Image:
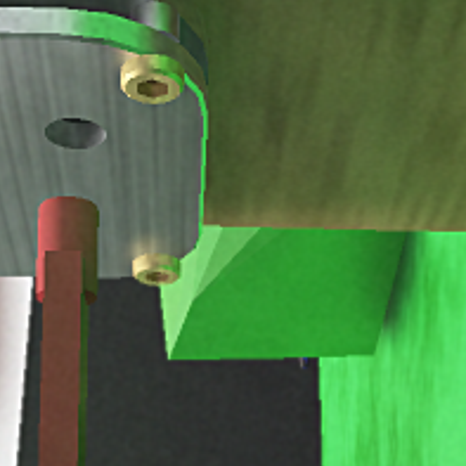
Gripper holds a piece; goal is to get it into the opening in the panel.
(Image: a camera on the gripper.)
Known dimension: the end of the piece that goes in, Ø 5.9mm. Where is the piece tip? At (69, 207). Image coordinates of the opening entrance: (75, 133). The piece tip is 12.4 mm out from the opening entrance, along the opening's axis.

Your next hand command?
Swing the piece's back end 3° closer to the camera, pivoting on its tip. Shift the piece 7.5 mm farther from the camera. Then guide it straight in.
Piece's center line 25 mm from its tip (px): (63, 457)
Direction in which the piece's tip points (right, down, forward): [0.00, -0.97, 0.24]
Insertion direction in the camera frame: [0.02, -0.95, 0.30]
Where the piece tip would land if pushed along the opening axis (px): (74, 96)
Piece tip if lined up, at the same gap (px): (69, 240)
